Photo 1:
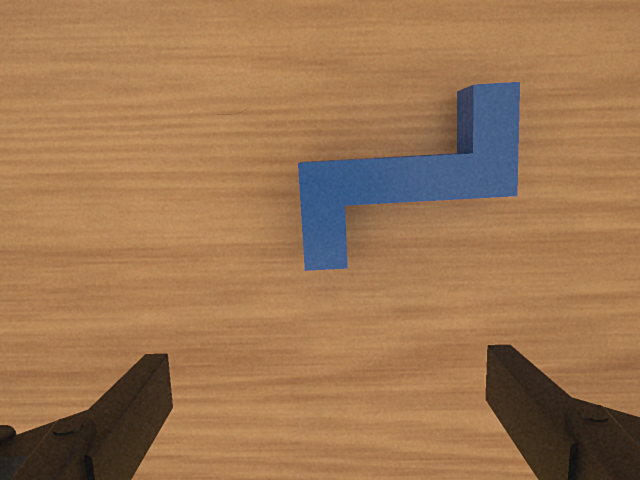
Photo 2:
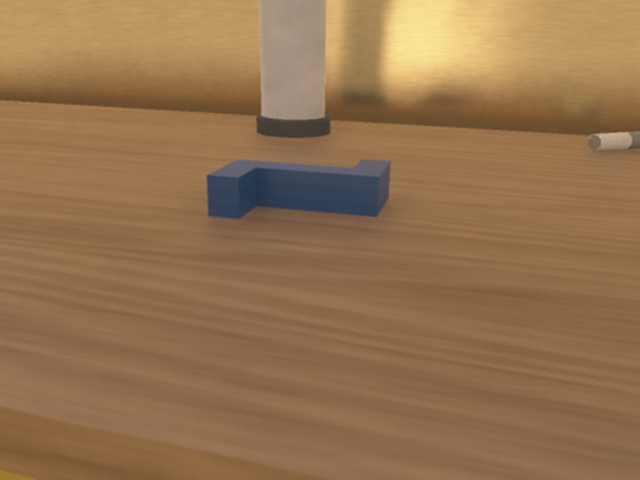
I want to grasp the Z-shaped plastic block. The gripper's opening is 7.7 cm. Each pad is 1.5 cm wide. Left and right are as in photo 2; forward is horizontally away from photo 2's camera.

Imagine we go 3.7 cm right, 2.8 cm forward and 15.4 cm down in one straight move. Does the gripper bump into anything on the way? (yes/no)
yes
